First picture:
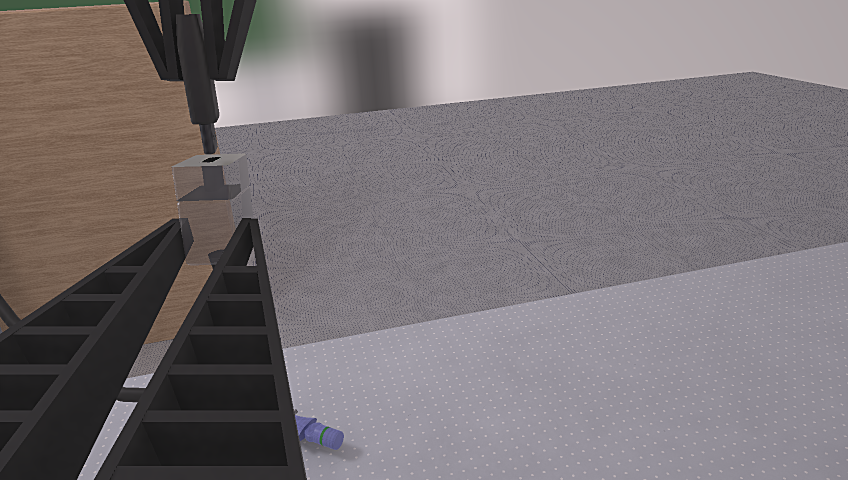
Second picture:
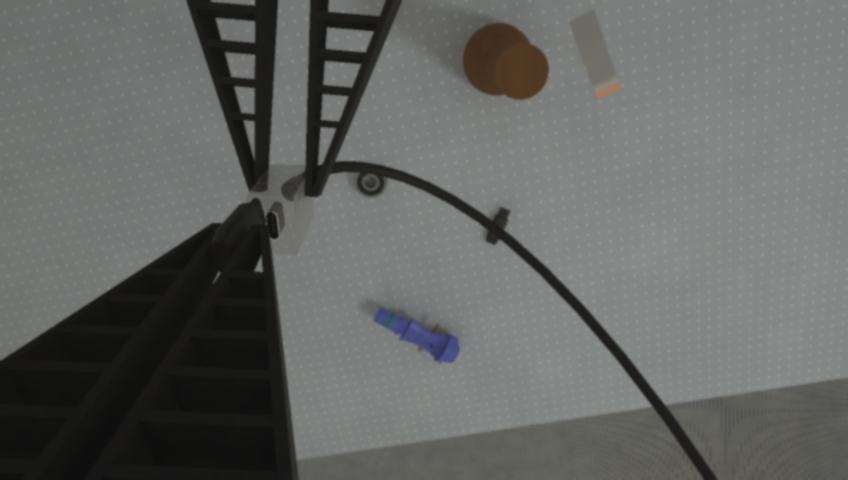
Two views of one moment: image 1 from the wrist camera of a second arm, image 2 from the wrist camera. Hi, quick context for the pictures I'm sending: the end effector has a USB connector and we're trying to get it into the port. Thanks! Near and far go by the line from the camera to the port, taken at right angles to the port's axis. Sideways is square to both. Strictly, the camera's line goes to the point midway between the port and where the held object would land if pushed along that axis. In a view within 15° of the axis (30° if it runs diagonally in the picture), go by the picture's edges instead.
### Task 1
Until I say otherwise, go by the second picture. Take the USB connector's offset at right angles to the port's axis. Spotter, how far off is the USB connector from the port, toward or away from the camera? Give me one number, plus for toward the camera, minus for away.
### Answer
+3.8 mm
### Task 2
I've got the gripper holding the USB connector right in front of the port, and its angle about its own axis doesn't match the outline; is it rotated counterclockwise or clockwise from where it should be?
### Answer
It's rotated 10° counterclockwise from where it should be.
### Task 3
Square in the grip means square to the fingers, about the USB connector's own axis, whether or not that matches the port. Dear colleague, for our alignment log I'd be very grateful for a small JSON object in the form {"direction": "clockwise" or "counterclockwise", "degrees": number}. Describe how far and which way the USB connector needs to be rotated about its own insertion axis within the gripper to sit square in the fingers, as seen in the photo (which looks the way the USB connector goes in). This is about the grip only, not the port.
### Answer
{"direction": "clockwise", "degrees": 10}
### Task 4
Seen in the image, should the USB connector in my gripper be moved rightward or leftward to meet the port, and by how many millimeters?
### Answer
Rightward, 5.1 mm
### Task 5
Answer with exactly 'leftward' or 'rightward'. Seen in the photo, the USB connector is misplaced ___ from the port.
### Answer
leftward
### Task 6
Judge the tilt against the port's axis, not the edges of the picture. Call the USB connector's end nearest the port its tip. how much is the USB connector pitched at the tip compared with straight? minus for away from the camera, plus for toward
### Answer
-5°
